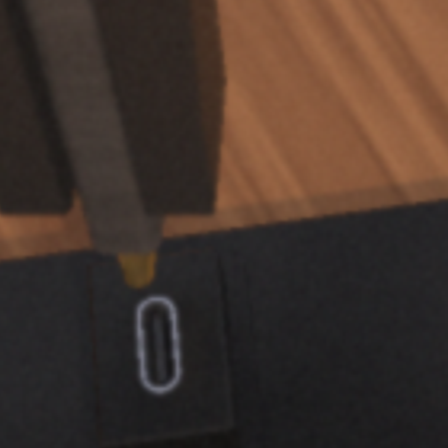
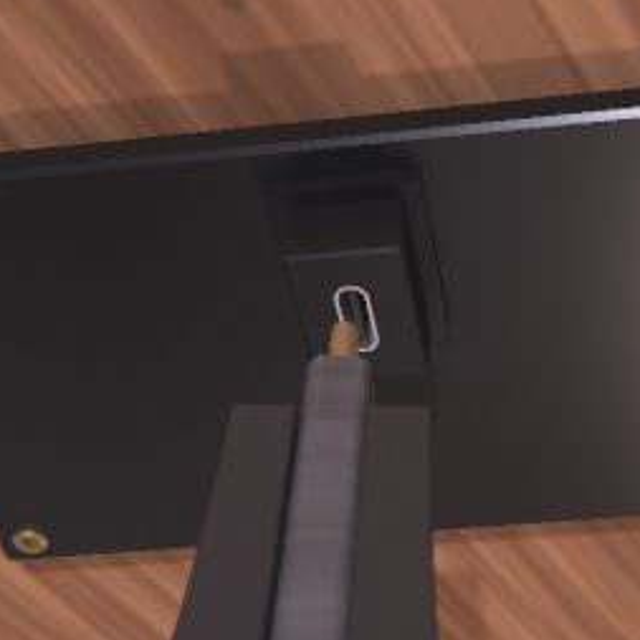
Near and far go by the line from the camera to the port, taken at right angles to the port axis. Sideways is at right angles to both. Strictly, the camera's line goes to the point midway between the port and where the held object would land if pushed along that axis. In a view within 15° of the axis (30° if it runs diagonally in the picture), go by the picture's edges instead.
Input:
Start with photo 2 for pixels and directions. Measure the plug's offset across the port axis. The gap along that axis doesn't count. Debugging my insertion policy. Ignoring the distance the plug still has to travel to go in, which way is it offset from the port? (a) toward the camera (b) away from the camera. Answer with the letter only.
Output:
a
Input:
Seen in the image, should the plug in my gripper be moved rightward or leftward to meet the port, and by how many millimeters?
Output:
Rightward, 1 mm
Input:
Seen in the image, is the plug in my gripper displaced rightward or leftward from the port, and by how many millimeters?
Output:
Leftward, 1 mm
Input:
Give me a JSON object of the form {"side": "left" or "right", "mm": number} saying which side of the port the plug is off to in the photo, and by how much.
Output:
{"side": "left", "mm": 1}
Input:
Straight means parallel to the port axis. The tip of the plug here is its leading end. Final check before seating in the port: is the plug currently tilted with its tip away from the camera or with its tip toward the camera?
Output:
It is tilted with its tip 9.2° away from the camera.
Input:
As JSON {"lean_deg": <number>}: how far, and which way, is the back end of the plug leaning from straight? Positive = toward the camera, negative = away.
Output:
{"lean_deg": 9.2}
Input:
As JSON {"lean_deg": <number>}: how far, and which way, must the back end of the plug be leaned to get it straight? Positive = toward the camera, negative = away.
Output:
{"lean_deg": -9.2}
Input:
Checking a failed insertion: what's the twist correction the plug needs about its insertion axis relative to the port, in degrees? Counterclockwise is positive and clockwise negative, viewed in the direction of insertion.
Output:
8.2°
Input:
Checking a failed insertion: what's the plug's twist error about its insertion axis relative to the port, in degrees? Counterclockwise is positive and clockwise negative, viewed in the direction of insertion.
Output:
-8.2°
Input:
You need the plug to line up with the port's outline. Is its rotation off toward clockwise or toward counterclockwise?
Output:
It's off toward clockwise.
